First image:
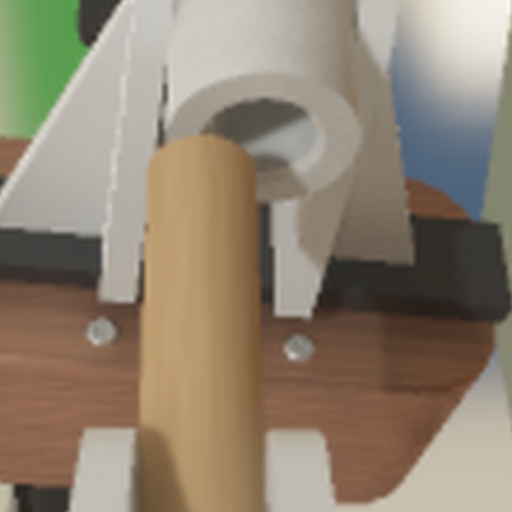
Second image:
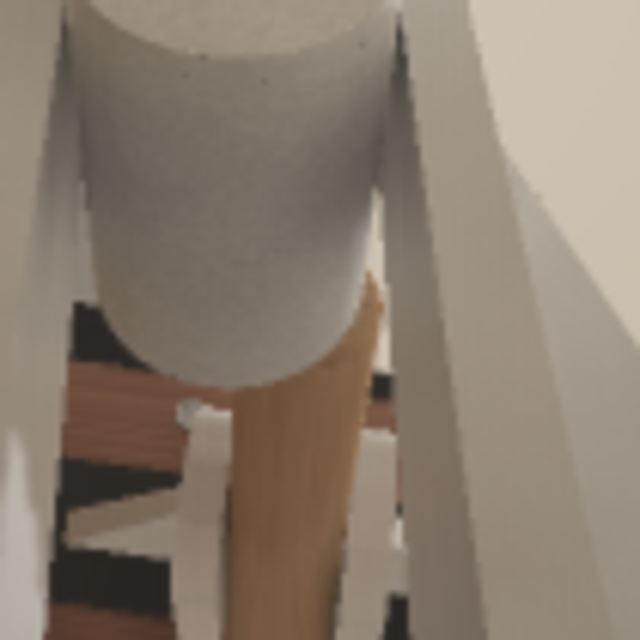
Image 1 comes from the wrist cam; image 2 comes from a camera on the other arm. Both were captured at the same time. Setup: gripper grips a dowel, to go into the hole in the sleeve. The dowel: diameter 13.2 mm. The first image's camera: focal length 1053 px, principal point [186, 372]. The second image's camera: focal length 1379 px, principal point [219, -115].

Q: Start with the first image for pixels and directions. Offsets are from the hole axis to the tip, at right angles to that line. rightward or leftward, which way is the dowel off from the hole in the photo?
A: leftward
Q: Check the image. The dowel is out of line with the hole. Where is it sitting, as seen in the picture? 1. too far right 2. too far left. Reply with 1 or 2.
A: 2
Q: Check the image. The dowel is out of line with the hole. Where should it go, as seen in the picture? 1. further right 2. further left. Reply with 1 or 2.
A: 1
